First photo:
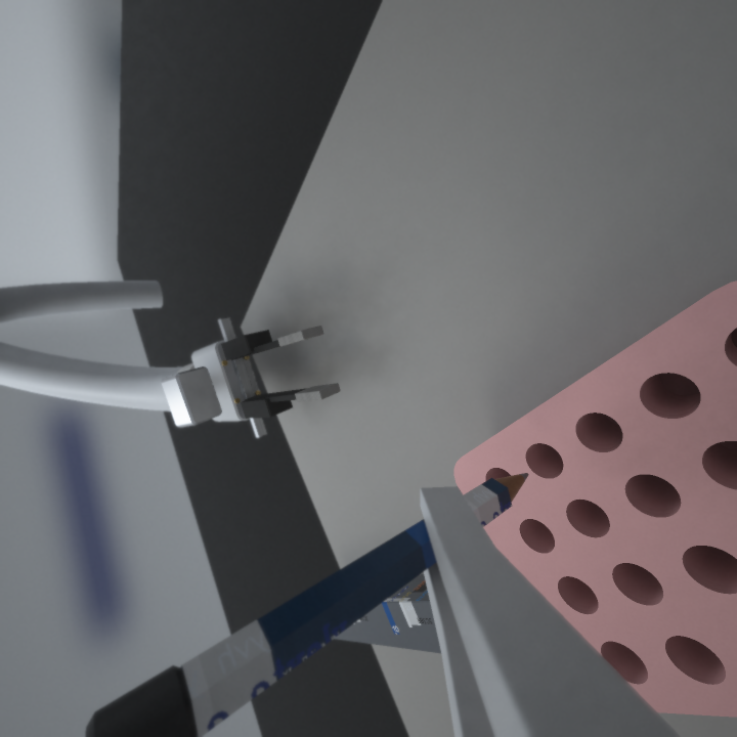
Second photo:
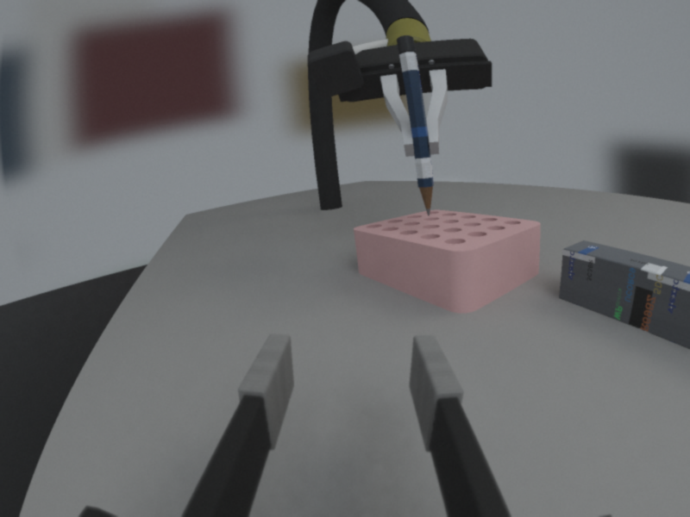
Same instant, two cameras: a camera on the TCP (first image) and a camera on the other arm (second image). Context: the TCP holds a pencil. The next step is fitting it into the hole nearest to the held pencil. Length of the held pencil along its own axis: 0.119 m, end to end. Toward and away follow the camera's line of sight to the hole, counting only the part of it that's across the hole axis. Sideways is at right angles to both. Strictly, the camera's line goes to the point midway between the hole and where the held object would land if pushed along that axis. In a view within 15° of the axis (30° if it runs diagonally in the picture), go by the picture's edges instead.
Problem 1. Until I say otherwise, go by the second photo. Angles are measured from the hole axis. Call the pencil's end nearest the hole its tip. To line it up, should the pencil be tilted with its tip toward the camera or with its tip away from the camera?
Tilt it 3° with its tip toward the camera.
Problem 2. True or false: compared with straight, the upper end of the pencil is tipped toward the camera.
True
